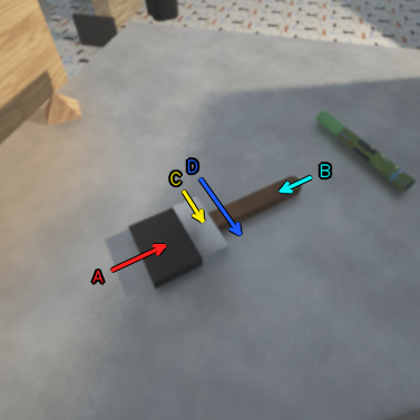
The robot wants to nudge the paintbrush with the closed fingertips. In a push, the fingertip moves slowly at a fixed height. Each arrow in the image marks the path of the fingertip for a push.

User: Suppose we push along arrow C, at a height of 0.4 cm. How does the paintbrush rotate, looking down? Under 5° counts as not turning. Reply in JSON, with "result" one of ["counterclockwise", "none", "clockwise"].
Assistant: {"result": "none"}
